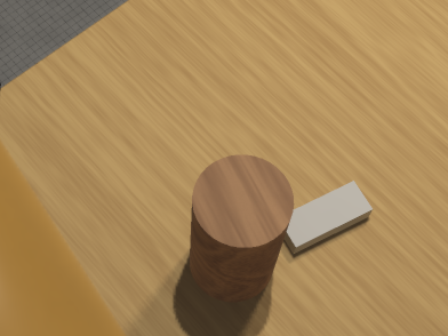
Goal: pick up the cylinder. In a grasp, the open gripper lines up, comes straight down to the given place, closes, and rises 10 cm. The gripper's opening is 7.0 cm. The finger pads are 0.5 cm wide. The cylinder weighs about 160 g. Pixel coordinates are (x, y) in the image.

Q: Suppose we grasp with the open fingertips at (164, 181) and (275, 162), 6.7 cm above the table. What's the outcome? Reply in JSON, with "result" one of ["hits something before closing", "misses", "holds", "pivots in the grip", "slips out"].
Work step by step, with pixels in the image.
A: Way in: clear.
Between the pads: nothing. They close 0.5 cm to the side of it.
Answer: {"result": "misses"}
